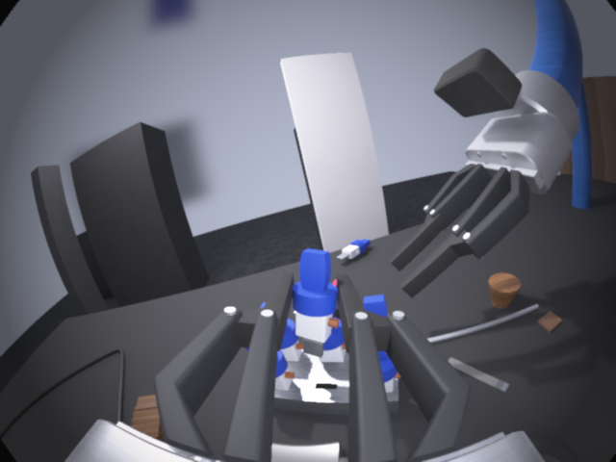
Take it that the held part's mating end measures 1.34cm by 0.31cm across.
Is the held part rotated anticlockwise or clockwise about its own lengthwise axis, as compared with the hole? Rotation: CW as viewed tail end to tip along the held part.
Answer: clockwise
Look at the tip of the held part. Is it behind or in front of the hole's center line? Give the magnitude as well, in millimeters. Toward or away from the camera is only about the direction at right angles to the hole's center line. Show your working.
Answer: Tip at x=313, y=354, hole at x=326, y=386
Gap along the axis ≈ 26.5 mm
Pushed straight in, it lands at x=321, y=376
Its miss has a component of 10.8 px away from the viewer
Scale that way ≈ 1.05 px/mm
Offset = 10.8 / 1.05 = 10.3 mm
Answer: behind, 10.3 mm
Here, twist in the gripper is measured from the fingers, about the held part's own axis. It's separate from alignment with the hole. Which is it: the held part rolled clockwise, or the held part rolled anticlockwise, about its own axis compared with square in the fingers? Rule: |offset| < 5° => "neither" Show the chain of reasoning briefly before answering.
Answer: Across its tip, its midline runs from x=304, y=351 to x=322, y=356
Square in the fingers, that would run from x=303, y=353 to x=322, y=354
So it's rolled about 24° clockwise
Answer: clockwise
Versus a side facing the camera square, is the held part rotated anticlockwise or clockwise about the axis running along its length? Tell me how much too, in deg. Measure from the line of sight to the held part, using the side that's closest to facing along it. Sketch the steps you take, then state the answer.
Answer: Across its tip, its midline runs from x=304, y=351 to x=322, y=356
Square to the camera, that would run from x=303, y=353 to x=322, y=354
So it's rolled about 24° clockwise
Answer: clockwise, 24°
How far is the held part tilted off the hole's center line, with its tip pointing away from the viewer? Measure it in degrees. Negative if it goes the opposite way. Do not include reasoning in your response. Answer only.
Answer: -4
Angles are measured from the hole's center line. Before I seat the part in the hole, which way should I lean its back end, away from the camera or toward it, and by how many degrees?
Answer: Toward the camera, by 4 degrees.
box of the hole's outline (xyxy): [314, 383, 337, 389]
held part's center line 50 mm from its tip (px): x=314, y=287
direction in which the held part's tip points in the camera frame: [-0.02, 0.98, 0.18]
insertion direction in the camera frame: [0.22, 0.93, 0.30]
